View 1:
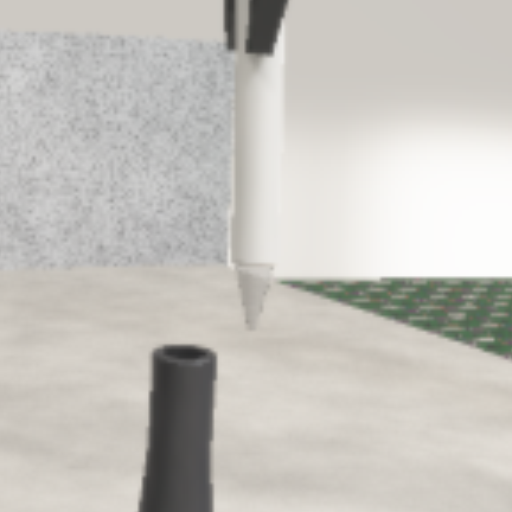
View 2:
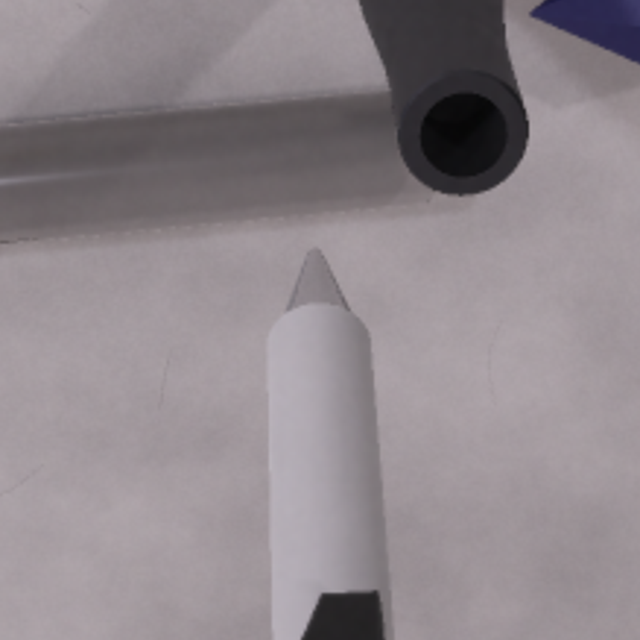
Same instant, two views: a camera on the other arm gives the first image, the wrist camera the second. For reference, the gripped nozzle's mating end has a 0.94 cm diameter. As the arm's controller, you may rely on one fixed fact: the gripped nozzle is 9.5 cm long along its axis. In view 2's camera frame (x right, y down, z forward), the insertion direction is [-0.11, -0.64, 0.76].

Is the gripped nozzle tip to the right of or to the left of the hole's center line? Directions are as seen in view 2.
left

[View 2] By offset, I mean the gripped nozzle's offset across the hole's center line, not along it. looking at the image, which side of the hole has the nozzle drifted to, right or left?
left

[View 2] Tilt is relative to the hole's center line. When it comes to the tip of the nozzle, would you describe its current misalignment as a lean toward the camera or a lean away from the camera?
Toward

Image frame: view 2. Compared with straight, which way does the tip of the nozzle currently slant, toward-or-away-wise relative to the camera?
Toward the camera

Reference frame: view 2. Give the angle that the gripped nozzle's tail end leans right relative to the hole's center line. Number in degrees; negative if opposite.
-1

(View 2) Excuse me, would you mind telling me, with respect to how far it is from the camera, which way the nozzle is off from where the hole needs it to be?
Too far from the camera

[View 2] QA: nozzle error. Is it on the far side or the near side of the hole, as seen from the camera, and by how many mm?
Far side, 10.9 mm
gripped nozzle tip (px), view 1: (251, 330)
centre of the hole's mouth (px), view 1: (184, 352)
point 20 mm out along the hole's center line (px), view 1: (188, 266)
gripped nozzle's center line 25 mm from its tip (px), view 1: (255, 225)
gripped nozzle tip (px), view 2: (315, 255)
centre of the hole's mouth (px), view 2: (463, 135)
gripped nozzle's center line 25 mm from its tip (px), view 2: (322, 397)
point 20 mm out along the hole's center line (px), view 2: (482, 215)
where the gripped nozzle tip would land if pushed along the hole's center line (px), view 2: (314, 246)
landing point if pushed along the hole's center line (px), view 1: (250, 338)

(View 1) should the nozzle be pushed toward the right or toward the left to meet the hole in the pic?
toward the left
